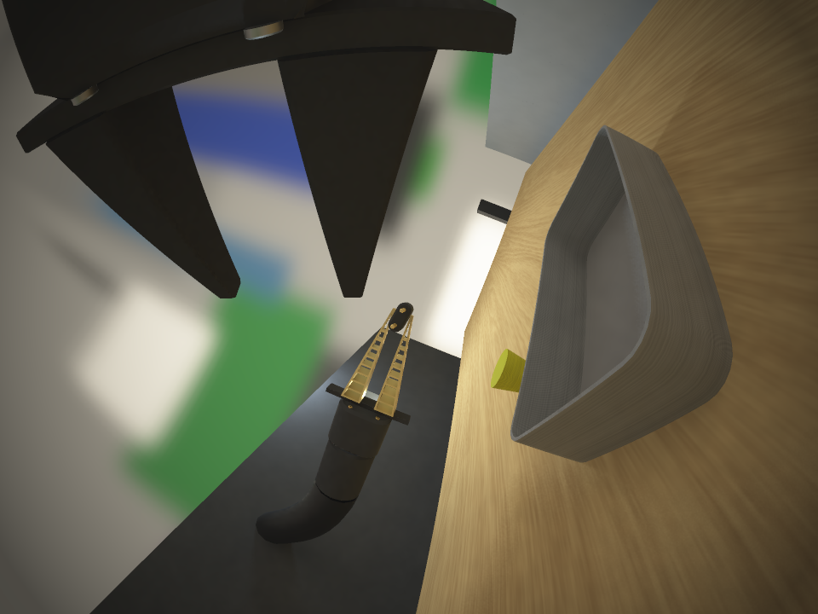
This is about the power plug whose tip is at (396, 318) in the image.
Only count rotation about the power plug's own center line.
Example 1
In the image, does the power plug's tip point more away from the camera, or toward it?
toward

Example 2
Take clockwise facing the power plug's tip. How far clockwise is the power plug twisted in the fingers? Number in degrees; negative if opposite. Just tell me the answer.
9.2
